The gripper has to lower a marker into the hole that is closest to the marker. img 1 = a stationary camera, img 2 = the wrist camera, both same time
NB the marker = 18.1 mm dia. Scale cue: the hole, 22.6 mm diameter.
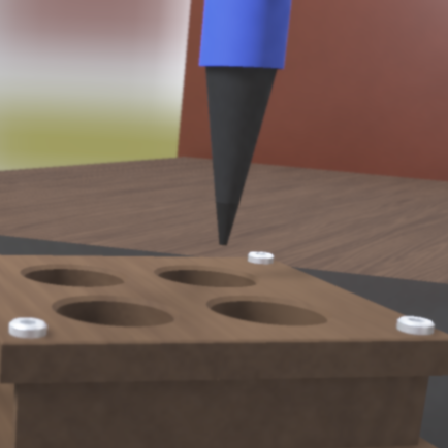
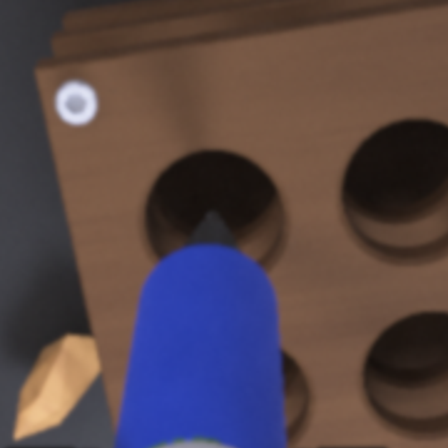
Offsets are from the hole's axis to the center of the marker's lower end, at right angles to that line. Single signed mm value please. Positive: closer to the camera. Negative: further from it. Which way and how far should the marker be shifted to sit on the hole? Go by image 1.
0.8

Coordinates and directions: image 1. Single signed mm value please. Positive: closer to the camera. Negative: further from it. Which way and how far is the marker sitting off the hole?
-0.8

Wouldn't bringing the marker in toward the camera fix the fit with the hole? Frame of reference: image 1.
Yes

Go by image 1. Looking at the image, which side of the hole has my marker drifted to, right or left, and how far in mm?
Right, 2.9 mm

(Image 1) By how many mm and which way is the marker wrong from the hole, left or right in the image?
2.9 mm right
